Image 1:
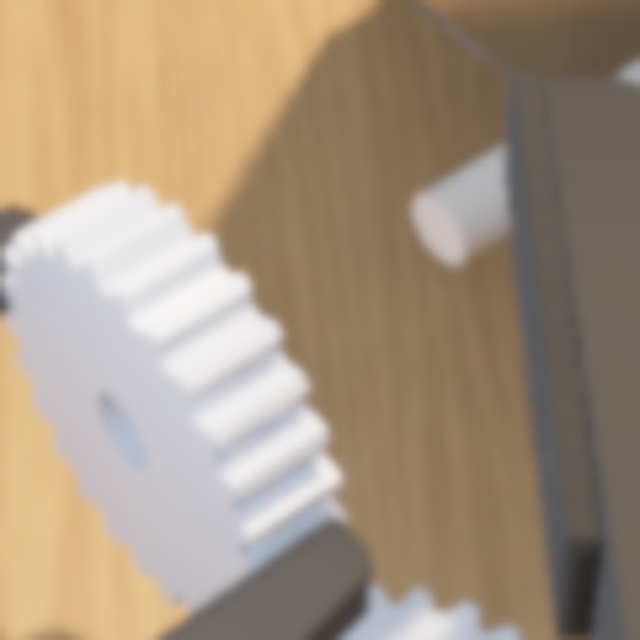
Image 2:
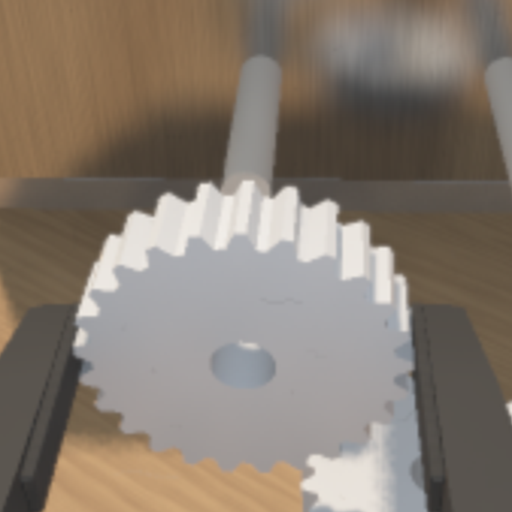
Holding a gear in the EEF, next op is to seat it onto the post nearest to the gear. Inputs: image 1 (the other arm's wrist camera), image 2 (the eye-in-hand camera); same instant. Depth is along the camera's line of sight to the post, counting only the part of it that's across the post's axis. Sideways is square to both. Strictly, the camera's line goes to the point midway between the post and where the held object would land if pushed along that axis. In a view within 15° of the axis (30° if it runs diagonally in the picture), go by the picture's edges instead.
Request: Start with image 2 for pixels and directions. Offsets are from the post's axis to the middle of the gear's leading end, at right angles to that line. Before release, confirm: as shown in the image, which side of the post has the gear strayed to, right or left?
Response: Right
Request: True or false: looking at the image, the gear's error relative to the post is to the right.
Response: True
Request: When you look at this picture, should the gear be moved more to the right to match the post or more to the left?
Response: left
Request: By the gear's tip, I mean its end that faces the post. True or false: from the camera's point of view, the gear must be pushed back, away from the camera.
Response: True
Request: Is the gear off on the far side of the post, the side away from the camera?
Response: No
